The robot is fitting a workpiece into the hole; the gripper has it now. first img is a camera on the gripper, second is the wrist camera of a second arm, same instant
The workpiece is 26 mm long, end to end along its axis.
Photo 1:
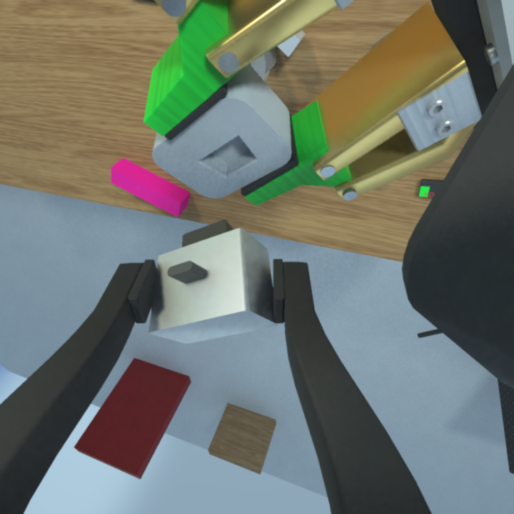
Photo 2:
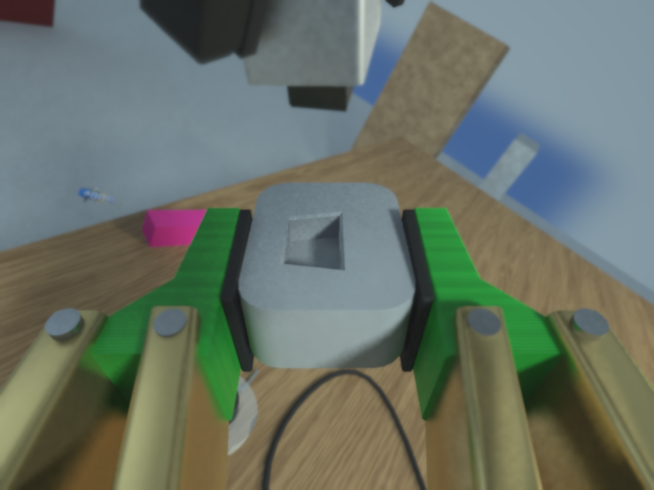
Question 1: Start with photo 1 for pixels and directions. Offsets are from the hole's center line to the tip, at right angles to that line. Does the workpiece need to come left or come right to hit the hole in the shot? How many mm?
Right, 3 mm

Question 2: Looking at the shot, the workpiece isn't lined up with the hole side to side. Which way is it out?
Left

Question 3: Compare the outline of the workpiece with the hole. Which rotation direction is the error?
Clockwise

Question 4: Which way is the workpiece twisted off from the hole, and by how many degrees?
Clockwise, 10.0°

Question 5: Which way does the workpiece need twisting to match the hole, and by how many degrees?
Counterclockwise, 10.0°

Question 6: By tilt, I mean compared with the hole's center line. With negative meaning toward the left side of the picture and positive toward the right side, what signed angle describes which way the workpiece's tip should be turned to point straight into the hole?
+4.0°

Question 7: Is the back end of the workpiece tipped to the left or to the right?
right
